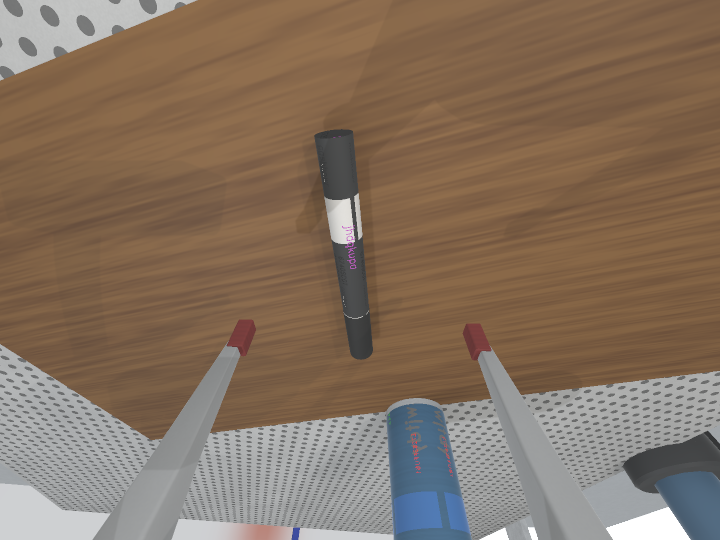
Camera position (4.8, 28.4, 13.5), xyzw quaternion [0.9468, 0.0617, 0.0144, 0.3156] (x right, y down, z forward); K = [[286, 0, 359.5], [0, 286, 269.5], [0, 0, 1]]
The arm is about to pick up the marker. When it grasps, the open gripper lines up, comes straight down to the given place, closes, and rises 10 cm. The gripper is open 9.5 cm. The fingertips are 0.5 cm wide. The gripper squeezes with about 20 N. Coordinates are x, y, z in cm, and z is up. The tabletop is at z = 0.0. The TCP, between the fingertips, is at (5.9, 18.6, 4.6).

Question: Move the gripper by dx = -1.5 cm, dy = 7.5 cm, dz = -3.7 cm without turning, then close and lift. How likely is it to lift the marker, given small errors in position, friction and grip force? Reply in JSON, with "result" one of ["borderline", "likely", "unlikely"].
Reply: {"result": "borderline"}

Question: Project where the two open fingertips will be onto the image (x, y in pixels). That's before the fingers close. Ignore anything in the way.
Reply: (227, 122) and (466, 126)

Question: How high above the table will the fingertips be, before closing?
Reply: 1.0 cm

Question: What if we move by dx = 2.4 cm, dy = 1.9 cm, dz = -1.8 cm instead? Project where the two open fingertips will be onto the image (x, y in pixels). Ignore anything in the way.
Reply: (314, 273) and (515, 277)

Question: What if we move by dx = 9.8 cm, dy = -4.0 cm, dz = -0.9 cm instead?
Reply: (436, 375) and (599, 378)

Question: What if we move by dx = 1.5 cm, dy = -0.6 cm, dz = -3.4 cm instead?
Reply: (301, 289) and (469, 292)

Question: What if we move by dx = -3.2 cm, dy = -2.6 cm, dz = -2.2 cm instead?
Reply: (213, 321) and (381, 324)
